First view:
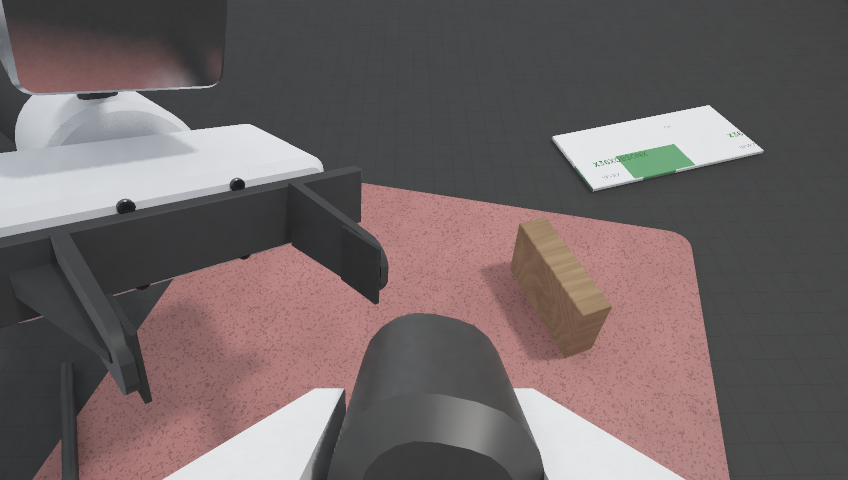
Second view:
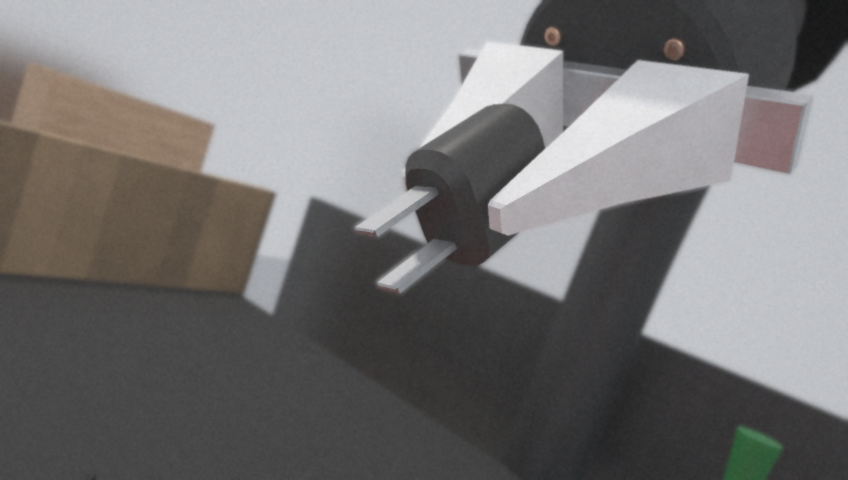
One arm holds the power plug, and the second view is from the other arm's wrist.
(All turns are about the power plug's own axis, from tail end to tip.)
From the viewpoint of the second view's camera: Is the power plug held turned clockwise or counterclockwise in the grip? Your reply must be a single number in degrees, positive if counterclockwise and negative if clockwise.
+13
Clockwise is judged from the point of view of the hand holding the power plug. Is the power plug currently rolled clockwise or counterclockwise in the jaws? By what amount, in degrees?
13° clockwise
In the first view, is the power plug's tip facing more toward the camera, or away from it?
away
